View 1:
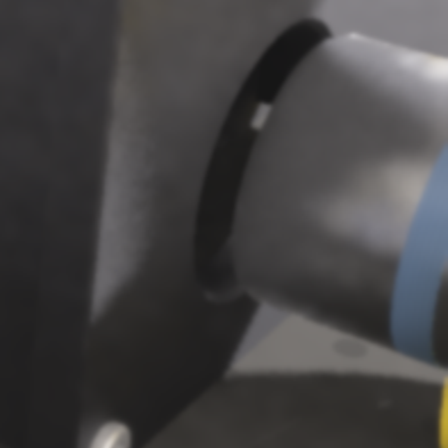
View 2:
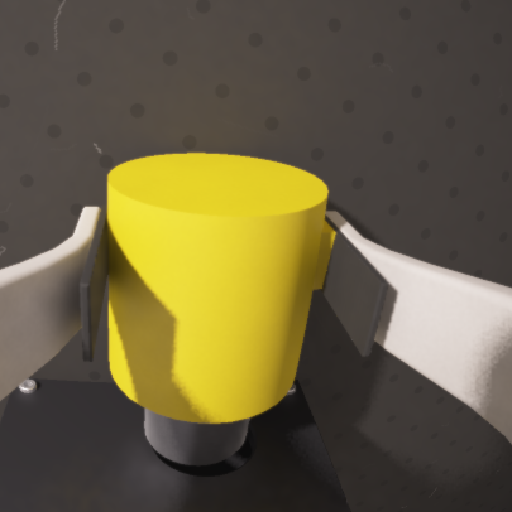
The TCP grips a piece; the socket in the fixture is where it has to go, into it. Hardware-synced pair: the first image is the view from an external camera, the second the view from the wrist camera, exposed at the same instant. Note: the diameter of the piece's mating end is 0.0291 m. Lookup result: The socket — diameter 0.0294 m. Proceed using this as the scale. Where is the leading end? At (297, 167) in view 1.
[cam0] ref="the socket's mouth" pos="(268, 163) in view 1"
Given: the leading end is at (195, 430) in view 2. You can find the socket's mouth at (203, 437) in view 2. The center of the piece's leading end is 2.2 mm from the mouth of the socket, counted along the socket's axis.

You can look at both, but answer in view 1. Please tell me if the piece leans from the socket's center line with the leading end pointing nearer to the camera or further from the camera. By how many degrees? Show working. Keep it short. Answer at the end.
Leading end at (297, 167)
10 mm back along its center line: (389, 196)
If it were straight, that would be at (389, 196)
The difference has a component of 0.0 px further from the camera
At about 3.02 px/mm, that's 0.0 / 3.02 = 0.0 mm
Its back end leans asin(0.0 / 10) = 0° that way
Answer: 0°
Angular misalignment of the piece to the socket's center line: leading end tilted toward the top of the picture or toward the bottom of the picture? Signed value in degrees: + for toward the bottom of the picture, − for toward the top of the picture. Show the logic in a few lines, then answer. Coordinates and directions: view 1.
Leading end at (297, 167)
10 mm back along its center line: (389, 196)
If it were straight, that would be at (389, 196)
The difference has a component of 0.0 px toward the bottom of the picture
At about 10.01 px/mm, that's 0.0 / 10.01 = 0.0 mm
Its back end leans asin(0.0 / 10) = 0° that way
Answer: 0
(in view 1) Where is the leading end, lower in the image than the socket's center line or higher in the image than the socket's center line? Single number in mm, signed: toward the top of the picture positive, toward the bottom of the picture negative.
0.5
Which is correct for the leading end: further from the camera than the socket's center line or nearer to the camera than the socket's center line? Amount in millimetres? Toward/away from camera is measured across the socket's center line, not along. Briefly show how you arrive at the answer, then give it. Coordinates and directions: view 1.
View 1: leading end at (297, 167), socket at (268, 163)
View 2: leading end at (195, 430), socket at (203, 437)
Let g be the gap along the axis, d the offset away from view 1's camera, and s the offset downward in view 1
s ≈ -0.5 mm
In view 1 it looks 2.9 mm out along the axis: 0.94 g + 0.35 d = 2.9
In view 2 it looks -2.7 mm across the axis (right is positive): -0.95 d + 0.31 s = -2.7
Solving: g = 2.1 mm, d = 2.7 mm
Answer: 2.7 mm further
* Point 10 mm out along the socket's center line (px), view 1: (359, 192)
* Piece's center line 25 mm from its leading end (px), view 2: (202, 363)
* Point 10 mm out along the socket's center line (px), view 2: (207, 412)
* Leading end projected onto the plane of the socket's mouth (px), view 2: (194, 435)
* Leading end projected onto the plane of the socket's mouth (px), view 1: (278, 161)
